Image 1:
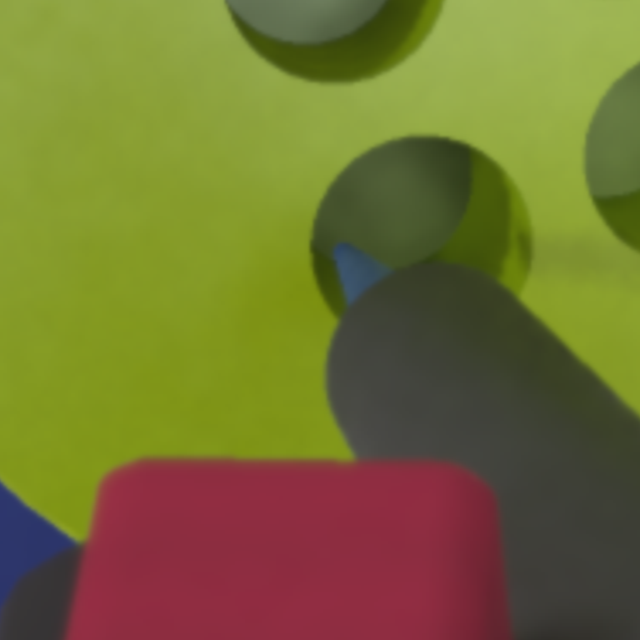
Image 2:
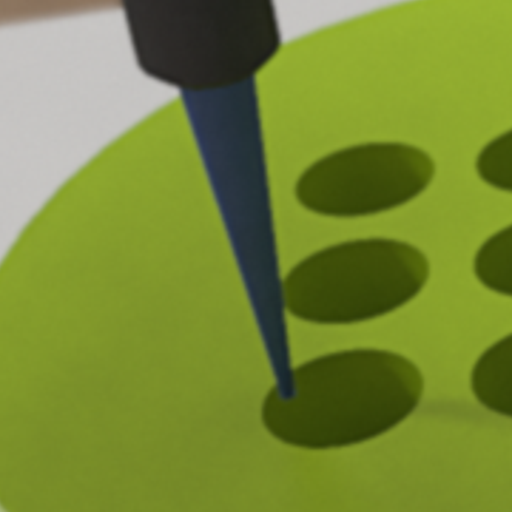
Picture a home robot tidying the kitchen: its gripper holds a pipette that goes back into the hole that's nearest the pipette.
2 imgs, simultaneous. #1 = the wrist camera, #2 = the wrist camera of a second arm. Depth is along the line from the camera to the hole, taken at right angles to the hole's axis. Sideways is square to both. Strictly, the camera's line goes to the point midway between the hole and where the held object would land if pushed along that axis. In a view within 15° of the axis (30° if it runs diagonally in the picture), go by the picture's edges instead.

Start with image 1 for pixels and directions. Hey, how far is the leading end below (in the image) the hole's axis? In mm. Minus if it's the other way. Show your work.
Leading end at (344, 252), hole at (422, 246)
Gap along the axis ≈ 0.2 mm
Pushed straight in, it lands at (343, 251)
Its miss has a component of 3.3 px toward the bottom of the picture
Scale that way ≈ 18.36 px/mm
Offset = 3.3 / 18.36 = 0.2 mm
Final answer: 0.2

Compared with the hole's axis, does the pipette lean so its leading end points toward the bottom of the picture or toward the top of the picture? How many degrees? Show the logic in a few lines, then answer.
Leading end at (344, 252)
50 mm back along its center line: (521, 484)
If it were straight, that would be at (437, 462)
The difference has a component of 26.9 px toward the bottom of the picture
At about 27.35 px/mm, that's 26.9 / 27.35 = 1.0 mm
Its back end leans asin(1.0 / 50) = 1° that way, so its leading end points toward the top of the picture
Final answer: 1 degree up

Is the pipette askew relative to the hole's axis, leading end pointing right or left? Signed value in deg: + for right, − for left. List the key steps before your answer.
Leading end at (344, 252)
50 mm back along its center line: (521, 484)
If it were straight, that would be at (437, 462)
The difference has a component of 83.8 px right
At about 27.67 px/mm, that's 83.8 / 27.67 = 3.0 mm
Its back end leans asin(3.0 / 50) = 3° that way, so its leading end points left
Final answer: -3
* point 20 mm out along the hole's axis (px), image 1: (463, 309)
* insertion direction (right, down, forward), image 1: [-0.21, -0.09, 0.97]
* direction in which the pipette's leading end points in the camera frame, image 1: [-0.27, -0.11, 0.96]
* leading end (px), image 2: (288, 394)
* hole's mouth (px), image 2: (343, 397)
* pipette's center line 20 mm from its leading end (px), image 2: (238, 176)
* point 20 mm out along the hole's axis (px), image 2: (283, 175)
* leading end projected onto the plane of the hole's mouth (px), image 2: (288, 396)

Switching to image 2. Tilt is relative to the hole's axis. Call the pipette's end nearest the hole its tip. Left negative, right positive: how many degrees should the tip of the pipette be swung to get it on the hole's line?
2°

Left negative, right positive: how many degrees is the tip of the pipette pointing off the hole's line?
-2°
